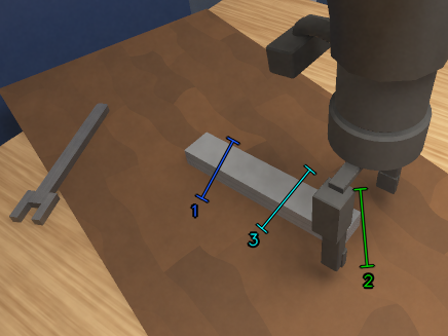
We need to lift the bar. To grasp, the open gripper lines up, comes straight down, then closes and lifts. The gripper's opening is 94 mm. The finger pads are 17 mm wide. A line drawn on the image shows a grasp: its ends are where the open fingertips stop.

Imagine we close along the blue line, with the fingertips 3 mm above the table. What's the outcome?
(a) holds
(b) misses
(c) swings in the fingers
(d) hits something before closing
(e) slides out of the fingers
c
